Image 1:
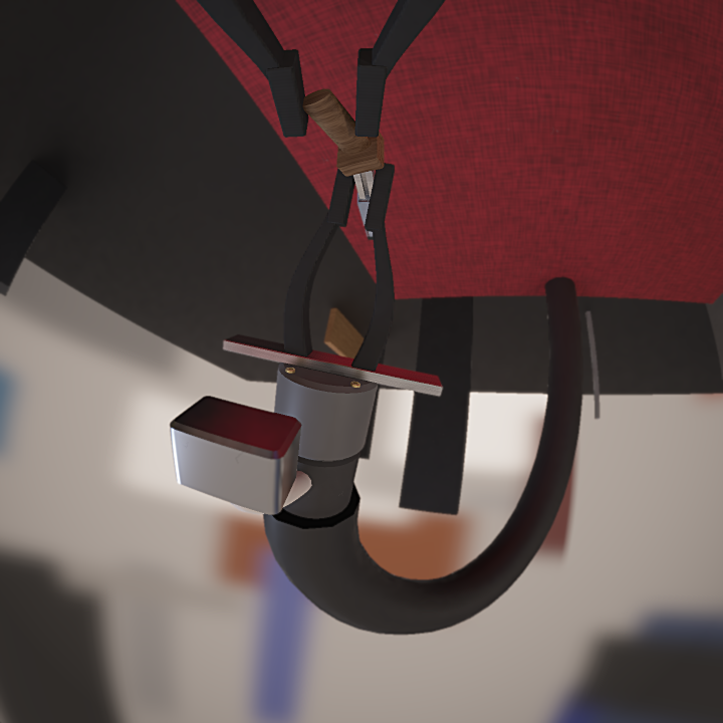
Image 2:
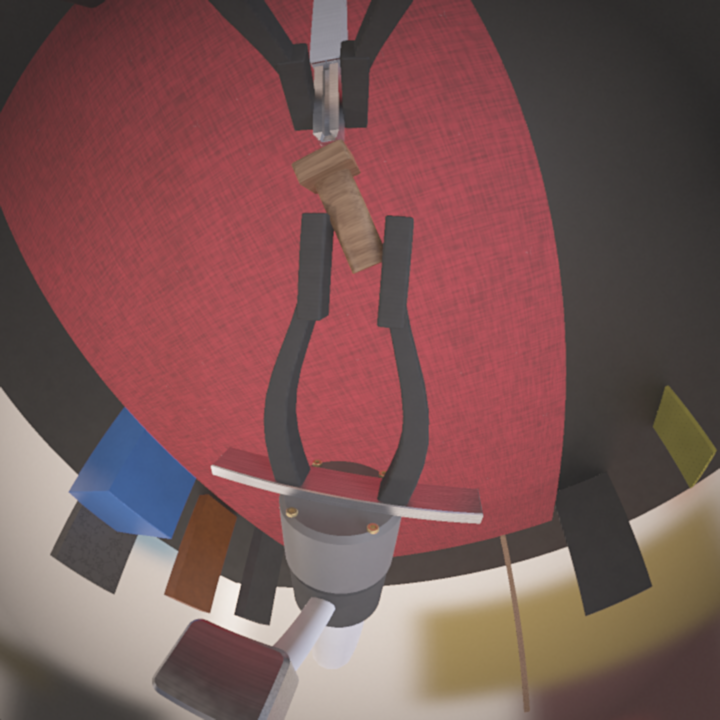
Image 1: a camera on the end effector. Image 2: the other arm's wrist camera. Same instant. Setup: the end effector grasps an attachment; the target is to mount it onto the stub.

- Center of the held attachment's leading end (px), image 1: (364, 156)
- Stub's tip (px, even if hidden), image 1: (362, 162)
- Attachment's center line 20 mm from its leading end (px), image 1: (344, 131)
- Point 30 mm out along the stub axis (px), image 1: (354, 128)
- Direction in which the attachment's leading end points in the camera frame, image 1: [0.42, 0.02, 0.91]
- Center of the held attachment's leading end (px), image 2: (323, 158)
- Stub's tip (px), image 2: (329, 141)
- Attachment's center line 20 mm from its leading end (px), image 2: (344, 206)
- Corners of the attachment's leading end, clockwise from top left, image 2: (289, 163), (341, 137), (353, 155), (308, 177)
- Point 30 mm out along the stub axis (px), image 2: (330, 217)
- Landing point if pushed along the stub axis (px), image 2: (323, 141)
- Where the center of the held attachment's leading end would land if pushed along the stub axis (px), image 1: (366, 164)
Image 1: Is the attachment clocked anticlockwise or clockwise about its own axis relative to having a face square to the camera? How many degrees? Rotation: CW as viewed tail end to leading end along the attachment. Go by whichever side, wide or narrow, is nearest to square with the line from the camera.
Clockwise, 29 degrees
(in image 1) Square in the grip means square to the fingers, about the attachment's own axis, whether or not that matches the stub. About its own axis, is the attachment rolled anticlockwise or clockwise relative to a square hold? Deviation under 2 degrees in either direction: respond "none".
none
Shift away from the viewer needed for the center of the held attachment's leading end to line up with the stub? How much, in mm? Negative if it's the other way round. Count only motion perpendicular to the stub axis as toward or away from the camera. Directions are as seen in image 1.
1.4
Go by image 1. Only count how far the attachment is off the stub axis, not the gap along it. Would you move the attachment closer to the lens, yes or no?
No
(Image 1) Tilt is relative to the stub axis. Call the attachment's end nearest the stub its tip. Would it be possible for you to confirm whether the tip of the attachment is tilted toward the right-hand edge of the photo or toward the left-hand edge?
It is tilted toward the right-hand edge.
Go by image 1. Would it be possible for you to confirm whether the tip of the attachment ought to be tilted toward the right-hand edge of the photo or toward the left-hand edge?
It ought to be tilted toward the left-hand edge.
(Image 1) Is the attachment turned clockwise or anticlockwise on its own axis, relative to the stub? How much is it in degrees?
Anticlockwise, 1 degree
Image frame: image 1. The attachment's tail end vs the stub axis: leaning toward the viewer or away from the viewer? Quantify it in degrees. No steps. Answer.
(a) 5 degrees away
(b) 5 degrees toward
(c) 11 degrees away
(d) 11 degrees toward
c
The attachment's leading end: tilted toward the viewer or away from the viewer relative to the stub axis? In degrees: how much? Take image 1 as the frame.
Toward, 11 degrees
